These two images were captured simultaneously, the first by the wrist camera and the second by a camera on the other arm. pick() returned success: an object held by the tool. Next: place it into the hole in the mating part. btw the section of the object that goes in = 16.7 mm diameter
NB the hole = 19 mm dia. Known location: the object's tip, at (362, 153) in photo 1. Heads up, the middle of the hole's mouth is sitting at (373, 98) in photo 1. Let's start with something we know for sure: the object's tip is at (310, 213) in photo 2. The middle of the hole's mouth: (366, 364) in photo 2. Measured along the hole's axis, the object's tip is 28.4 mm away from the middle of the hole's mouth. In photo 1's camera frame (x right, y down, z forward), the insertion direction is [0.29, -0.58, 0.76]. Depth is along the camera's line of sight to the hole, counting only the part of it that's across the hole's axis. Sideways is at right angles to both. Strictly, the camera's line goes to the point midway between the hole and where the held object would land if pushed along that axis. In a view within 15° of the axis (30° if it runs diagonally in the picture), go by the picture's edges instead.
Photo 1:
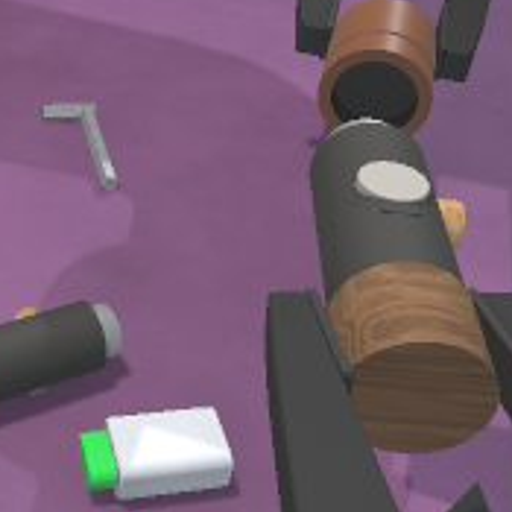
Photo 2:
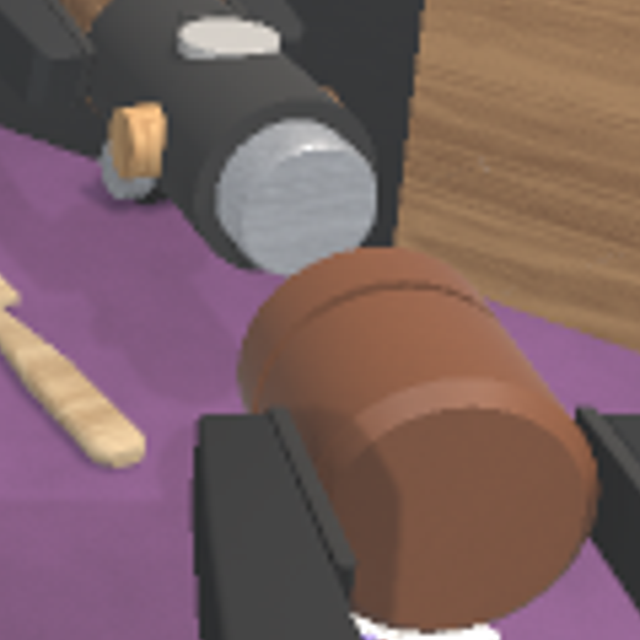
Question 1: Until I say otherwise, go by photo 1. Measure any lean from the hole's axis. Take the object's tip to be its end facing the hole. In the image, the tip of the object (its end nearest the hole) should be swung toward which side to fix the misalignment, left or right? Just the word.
right
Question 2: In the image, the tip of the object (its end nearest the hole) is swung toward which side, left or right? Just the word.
left
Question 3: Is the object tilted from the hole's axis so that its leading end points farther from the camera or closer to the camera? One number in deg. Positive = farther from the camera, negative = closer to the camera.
3
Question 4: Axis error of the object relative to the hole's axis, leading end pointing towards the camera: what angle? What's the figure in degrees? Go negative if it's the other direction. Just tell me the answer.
-3
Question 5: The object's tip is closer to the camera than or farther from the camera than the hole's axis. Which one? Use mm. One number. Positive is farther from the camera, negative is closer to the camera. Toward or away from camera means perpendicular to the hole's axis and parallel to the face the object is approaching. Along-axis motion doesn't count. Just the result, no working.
-4
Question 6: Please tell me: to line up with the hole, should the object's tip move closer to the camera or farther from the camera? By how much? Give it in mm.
4 mm farther
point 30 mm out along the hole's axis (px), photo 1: (361, 174)
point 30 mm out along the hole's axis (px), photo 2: (296, 240)
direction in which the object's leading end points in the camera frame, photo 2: [0.19, 0.44, -0.88]
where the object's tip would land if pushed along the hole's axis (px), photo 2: (378, 327)
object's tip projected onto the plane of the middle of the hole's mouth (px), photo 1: (374, 83)
